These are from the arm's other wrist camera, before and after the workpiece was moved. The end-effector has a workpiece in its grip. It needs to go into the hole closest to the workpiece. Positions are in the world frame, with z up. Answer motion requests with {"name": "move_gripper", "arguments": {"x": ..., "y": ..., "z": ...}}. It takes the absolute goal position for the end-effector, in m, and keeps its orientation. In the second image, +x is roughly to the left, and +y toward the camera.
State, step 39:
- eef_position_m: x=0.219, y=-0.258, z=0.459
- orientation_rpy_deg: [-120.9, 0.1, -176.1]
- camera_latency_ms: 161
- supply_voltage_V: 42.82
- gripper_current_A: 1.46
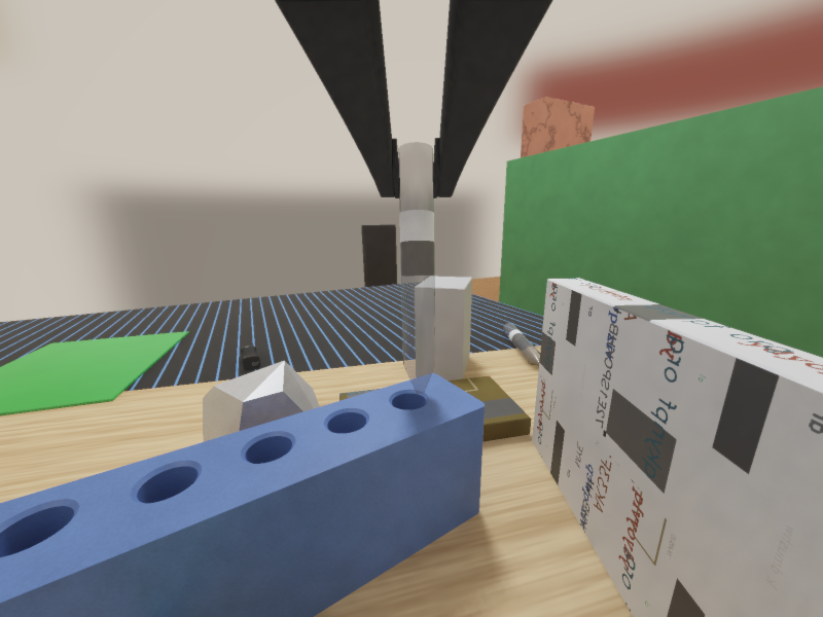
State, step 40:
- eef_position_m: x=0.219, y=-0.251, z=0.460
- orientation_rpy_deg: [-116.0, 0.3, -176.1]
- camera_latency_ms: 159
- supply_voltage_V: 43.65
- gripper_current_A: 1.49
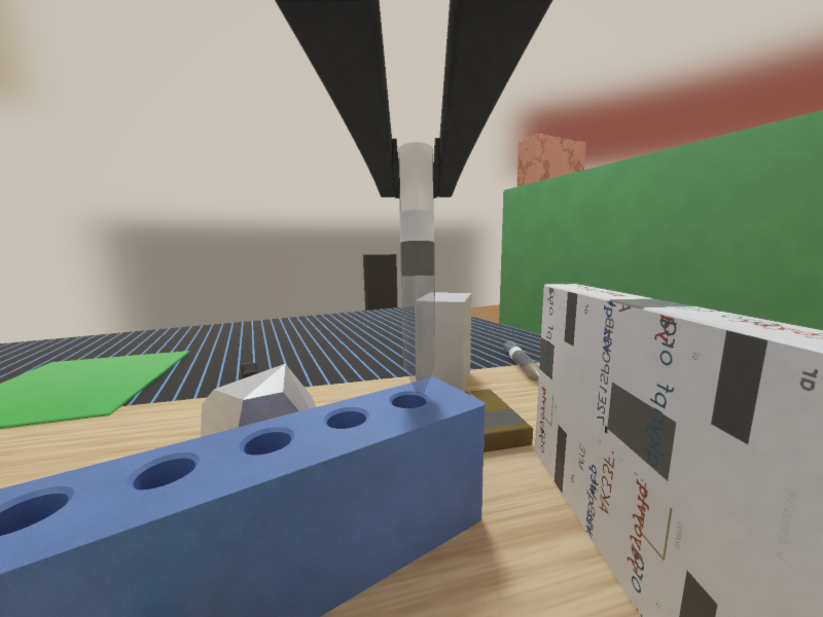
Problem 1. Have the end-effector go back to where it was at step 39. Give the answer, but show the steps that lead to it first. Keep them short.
Now at x=0.219, y=-0.251, z=0.460
Move by x=0.000, y=-0.007, z=-0.001
x: 0.219 + 0.000 = 0.219
y: -0.251 - 0.007 = -0.258
z: 0.460 - 0.001 = 0.459
=> {"name": "move_gripper", "arguments": {"x": 0.219, "y": -0.258, "z": 0.459}}

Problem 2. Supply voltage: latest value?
43.65 V

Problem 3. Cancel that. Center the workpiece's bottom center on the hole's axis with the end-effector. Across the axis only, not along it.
{"name": "move_gripper", "arguments": {"x": 0.224, "y": -0.250, "z": 0.460}}

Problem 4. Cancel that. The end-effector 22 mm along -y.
{"name": "move_gripper", "arguments": {"x": 0.219, "y": -0.273, "z": 0.460}}
